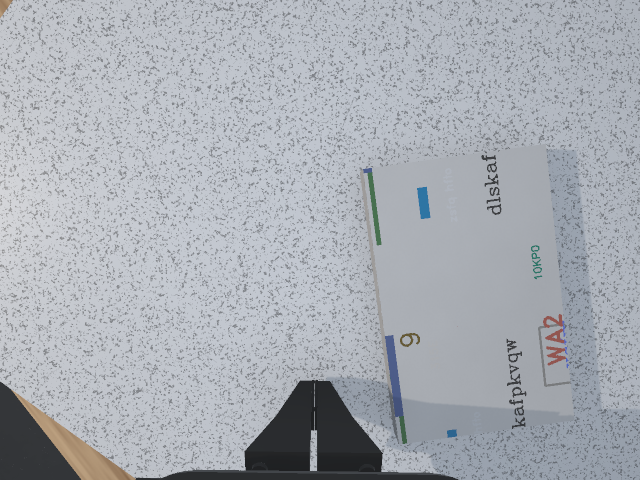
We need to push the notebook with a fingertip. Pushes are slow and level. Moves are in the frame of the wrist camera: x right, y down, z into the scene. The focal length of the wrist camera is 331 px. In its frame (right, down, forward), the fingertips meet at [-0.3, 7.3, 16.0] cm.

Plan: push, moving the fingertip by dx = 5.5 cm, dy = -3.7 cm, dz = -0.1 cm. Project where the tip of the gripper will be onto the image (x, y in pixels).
[430, 315]

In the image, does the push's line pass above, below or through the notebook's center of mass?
Through it

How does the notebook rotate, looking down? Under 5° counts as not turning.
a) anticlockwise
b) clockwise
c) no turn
c

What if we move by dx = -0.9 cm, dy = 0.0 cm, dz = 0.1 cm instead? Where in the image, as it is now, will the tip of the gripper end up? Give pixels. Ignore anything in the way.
[296, 390]

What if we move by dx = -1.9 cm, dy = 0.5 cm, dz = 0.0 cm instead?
[274, 400]
